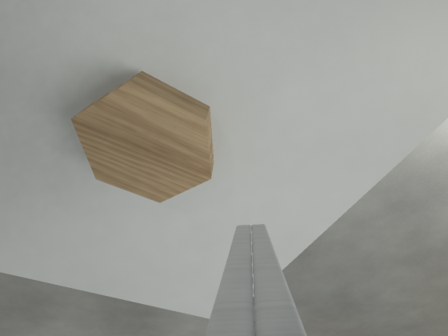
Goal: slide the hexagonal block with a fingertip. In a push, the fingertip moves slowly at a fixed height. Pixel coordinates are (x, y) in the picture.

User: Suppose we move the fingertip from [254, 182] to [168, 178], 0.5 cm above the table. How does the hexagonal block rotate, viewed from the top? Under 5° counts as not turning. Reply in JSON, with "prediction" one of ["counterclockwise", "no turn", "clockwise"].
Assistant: {"prediction": "clockwise"}

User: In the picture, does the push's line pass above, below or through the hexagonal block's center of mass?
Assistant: Below it

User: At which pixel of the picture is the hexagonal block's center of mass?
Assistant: [151, 143]
